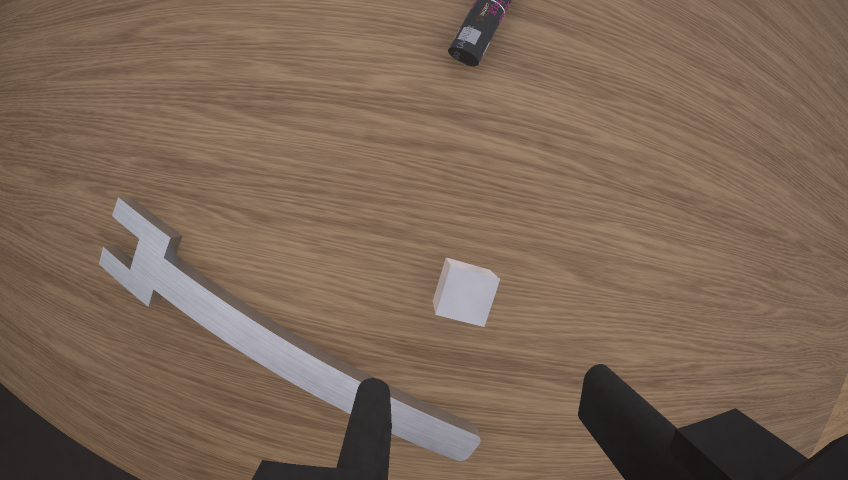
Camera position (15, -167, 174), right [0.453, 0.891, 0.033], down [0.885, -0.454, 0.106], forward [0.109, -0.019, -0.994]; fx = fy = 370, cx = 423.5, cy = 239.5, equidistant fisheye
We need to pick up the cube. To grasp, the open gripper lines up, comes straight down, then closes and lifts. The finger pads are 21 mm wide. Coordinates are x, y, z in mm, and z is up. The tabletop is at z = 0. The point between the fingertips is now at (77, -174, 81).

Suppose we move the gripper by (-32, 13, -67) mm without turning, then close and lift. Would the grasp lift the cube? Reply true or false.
false

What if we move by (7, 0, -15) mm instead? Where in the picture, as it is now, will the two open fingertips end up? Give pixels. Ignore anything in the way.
(403, 398) and (567, 387)

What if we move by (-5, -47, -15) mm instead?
(270, 417) and (431, 423)

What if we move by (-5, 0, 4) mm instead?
(381, 400) and (579, 387)

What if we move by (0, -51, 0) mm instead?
(257, 454) and (430, 464)

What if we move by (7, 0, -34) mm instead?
(405, 374) and (549, 366)

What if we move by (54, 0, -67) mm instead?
(450, 417) and (557, 407)

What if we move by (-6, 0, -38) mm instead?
(389, 342) and (535, 337)

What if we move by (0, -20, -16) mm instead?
(341, 402) and (508, 399)
